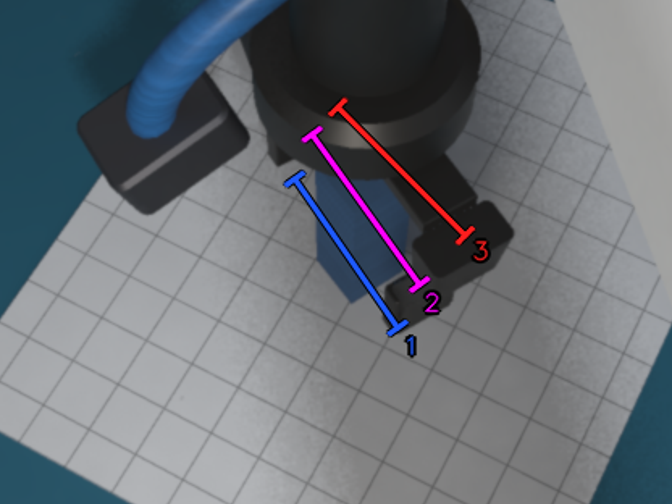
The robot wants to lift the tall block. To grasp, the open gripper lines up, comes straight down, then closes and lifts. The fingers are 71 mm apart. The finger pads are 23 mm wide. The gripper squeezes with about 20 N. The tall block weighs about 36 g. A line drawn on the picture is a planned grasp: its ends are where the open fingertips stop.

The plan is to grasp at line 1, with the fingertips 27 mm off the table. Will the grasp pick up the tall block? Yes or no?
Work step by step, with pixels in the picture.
Open fingertips: [294, 178] and [397, 327]
Way in: clear.
The fingers overlap it by 44 mm from their tips.
Width at the pads: 23 mm
Once gripped, the pads press on it head-on.
Weight: about 36 g
Center of mass: [361, 221], 8 mm horizontally from the middle of where it's gripped
The pads can hold that.
Answer: Yes
